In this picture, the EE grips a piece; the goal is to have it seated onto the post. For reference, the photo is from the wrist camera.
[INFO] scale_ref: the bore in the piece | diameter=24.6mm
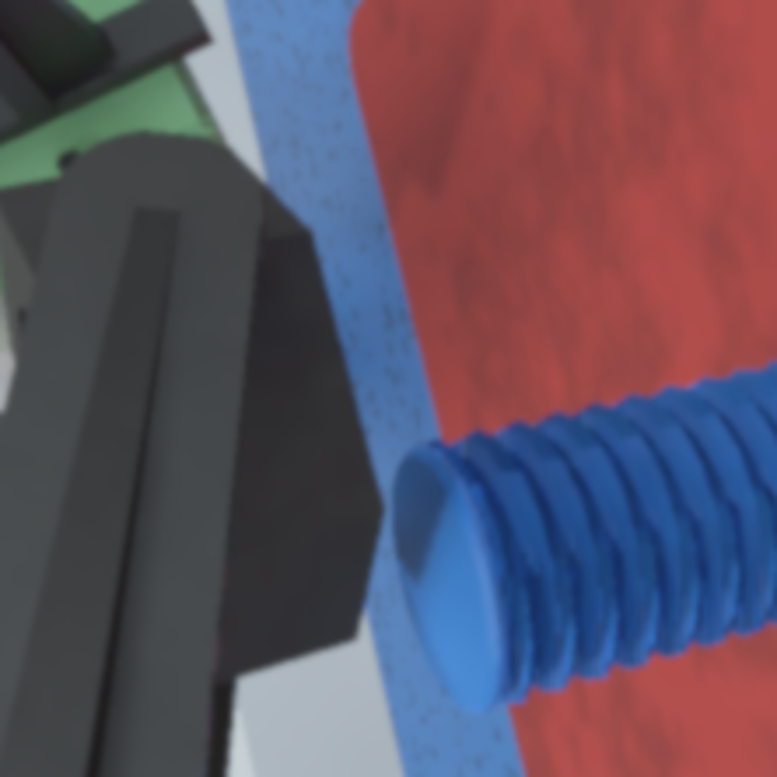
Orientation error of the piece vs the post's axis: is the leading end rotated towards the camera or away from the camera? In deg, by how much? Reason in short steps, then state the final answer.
If it were straight, the piece would be seen about 76° from end-on
It's seen about 77° from end-on
Its rear end leans 77 - 76 = 1° away from the camera, so its leading end points towards the camera
Answer: towards, 1°

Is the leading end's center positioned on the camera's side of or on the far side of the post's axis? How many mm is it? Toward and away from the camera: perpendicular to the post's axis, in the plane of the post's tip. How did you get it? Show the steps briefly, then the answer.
Leading end at (294, 391), post at (437, 581)
Gap along the axis ≈ 7.0 mm
Pushed straight on, it lands at (370, 375)
Its miss has a component of 18.9 px away from the camera
Scale that way ≈ 3.42 px/mm
Offset = 18.9 / 3.42 = 5.5 mm
Answer: far side, 5.5 mm

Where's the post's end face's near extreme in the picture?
(479, 580)

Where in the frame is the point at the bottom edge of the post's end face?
(466, 707)

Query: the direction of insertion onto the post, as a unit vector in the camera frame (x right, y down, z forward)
[0.90, -0.19, 0.39]

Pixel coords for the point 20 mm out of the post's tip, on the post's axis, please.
(204, 642)
